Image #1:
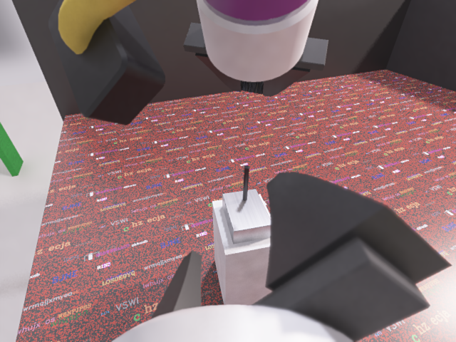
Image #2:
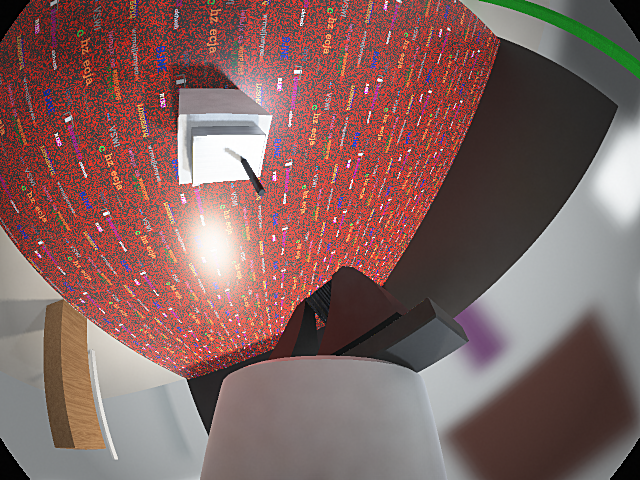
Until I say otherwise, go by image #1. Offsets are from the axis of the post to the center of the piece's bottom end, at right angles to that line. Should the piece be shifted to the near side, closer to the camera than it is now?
Yes
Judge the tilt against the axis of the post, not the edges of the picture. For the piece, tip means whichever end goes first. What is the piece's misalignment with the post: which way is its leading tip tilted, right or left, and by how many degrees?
Left, 8 degrees
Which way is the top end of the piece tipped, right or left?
It's tipped right.
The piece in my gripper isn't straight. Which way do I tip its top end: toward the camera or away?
Toward the camera.
